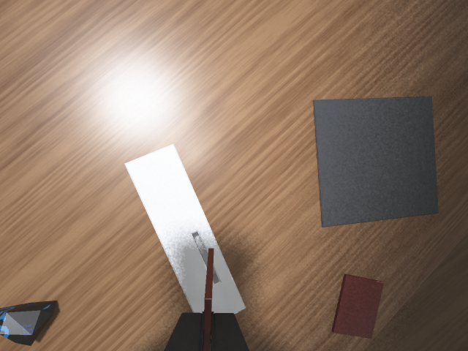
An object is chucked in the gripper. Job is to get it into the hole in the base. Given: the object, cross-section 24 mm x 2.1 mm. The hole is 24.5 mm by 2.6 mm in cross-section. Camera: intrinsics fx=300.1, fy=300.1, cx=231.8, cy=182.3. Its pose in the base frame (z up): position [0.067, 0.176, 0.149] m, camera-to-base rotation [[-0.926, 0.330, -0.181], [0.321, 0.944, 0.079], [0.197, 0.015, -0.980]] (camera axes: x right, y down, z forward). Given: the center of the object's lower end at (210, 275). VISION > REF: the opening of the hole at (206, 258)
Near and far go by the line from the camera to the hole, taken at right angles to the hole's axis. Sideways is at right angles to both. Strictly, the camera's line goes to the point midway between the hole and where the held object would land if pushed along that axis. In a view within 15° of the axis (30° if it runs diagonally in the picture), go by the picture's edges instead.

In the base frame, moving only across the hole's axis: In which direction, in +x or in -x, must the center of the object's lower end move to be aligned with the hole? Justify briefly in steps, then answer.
Move right ≈ 1.1 mm, along [-1.00, -0.05, 0.00]
Move away from the camera ≈ -3.9 mm, along [-0.05, 1.00, 0.00]
x: 1.1 × -1.0 + -3.9 × -0.05 = -0.9 mm
So: -x

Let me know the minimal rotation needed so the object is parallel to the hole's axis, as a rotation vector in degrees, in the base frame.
[10, -13, 0]

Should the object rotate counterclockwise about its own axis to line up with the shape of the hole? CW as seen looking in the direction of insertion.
yes

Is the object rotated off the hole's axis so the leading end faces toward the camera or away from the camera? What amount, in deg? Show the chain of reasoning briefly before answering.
Leading end at (210, 275)
30 mm back along its center line: (207, 329)
If it were straight, that would be at (222, 307)
The difference has a component of 14.8 px away from the camera
At about 3.2 px/mm, that's 14.8 / 3.2 = 4.6 mm
Its rear end leans asin(4.6 / 30) = 9° that way, so its leading end points toward the camera
So: toward, 9 degrees

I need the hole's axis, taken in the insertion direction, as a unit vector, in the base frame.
[0.00, 0.00, -1.00]

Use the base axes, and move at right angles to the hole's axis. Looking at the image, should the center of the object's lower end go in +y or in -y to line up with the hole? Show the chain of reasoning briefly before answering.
Move right ≈ 1.1 mm, along [-1.00, -0.05, 0.00]
Move away from the camera ≈ -3.9 mm, along [-0.05, 1.00, 0.00]
y: 1.1 × -0.05 + -3.9 × 1.0 = -4.0 mm
So: -y

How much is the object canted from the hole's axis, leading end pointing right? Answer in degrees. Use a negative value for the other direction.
13

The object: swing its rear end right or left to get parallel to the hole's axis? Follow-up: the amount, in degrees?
right, 13 degrees

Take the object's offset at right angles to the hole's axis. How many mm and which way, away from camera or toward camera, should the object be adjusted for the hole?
3.9 mm toward the camera.

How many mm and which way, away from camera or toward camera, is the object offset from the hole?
3.9 mm away from the camera.

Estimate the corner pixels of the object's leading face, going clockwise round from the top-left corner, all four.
(208, 247), (213, 248), (212, 302), (206, 301)

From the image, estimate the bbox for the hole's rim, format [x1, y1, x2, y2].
[192, 231, 219, 284]

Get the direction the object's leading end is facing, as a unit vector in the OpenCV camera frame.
[-0.04, -0.24, 0.97]

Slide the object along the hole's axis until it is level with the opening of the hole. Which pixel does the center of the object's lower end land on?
(207, 267)
